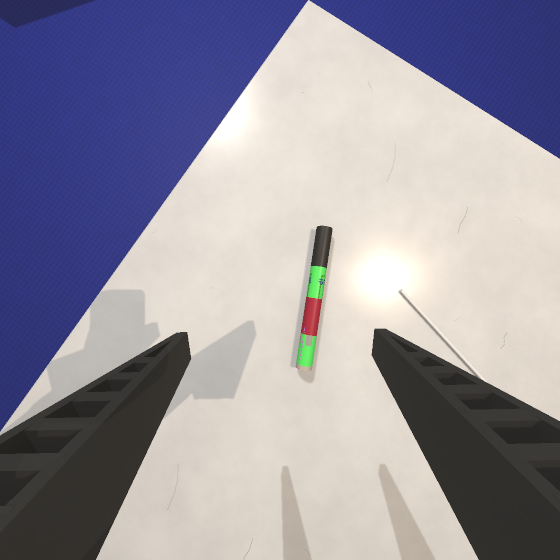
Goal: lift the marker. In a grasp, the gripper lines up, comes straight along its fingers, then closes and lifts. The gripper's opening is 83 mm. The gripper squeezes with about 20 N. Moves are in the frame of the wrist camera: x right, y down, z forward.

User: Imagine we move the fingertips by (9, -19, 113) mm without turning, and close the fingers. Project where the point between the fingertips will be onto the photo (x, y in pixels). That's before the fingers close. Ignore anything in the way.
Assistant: (290, 291)

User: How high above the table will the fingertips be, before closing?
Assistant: 24 mm

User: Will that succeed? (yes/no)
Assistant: no

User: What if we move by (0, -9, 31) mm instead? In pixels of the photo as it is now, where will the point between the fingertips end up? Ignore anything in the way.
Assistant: (280, 314)

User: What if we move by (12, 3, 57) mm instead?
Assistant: (298, 325)

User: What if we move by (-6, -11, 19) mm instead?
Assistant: (269, 313)

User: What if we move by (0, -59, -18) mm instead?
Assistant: (281, 200)

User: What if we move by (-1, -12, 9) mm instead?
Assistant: (279, 314)

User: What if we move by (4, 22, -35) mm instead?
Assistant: (295, 447)

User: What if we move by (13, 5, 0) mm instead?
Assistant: (309, 354)

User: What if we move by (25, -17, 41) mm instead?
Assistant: (320, 299)
